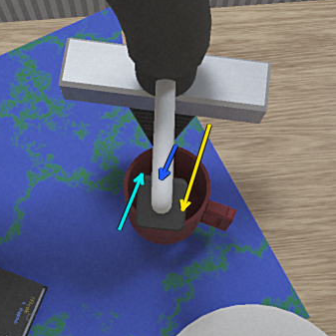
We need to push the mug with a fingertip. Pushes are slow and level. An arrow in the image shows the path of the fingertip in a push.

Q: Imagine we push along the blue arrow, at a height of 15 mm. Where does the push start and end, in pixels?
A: From [175, 146] to [161, 178]

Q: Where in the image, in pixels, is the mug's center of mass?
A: [171, 201]

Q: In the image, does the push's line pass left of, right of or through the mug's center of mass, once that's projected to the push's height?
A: Left of it

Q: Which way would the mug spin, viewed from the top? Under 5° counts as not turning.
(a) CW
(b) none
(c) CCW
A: c
